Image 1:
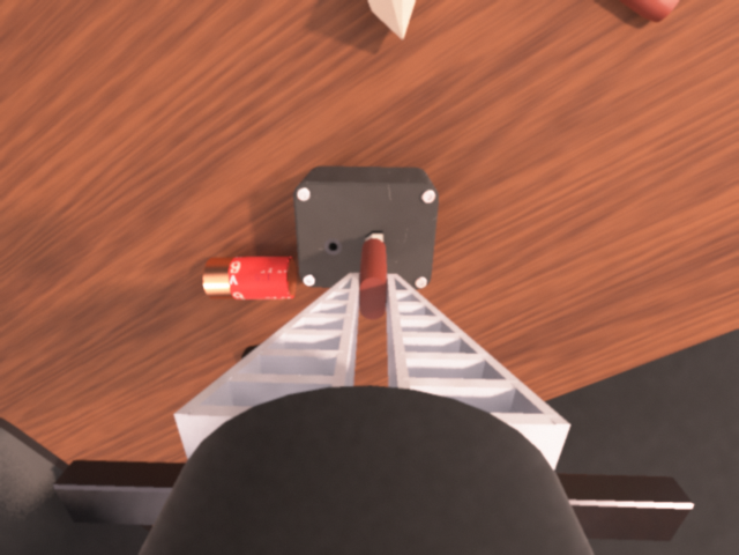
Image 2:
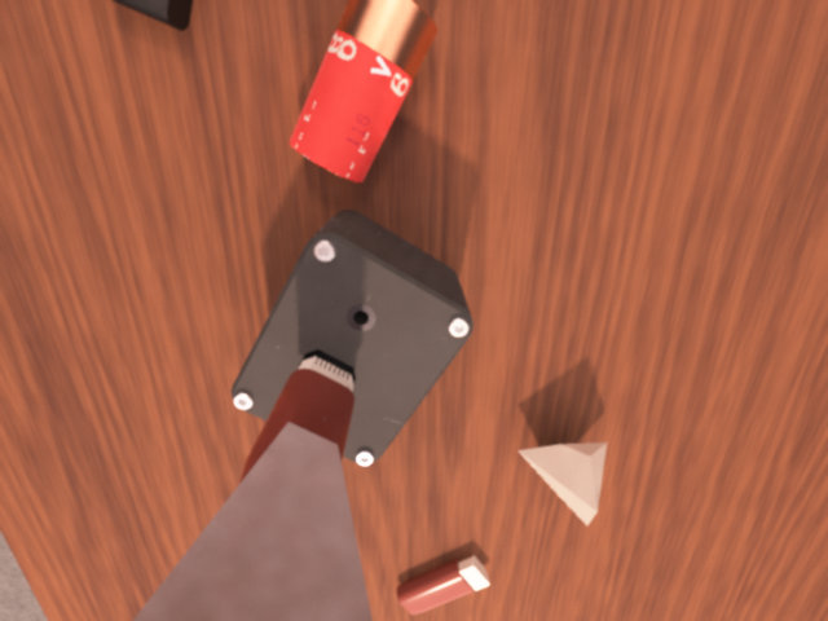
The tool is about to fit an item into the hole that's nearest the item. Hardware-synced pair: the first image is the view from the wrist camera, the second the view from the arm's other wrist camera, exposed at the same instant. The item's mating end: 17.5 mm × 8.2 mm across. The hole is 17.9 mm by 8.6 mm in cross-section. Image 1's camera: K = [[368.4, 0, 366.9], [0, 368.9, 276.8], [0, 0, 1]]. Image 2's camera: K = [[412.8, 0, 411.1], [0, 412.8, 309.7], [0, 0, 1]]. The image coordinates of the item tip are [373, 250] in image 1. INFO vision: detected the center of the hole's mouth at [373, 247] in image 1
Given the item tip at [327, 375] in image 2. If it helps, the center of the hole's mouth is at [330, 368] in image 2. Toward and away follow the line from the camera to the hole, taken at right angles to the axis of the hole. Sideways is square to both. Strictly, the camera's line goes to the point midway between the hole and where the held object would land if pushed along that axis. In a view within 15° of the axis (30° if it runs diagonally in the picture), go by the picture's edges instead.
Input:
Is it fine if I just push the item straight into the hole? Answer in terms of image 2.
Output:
Yes. It's lined up and straight, so guide it straight in.
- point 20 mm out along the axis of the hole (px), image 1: [373, 264]
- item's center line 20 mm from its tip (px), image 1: [373, 267]
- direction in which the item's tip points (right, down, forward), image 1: [0.02, -0.45, 0.89]
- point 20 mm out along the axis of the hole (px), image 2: [316, 406]
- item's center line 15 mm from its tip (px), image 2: [317, 404]
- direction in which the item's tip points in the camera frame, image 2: [0.00, -0.38, 0.92]
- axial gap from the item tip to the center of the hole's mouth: 4 mm
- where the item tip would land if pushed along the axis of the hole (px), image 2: [330, 368]
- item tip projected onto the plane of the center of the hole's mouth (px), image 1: [373, 247]
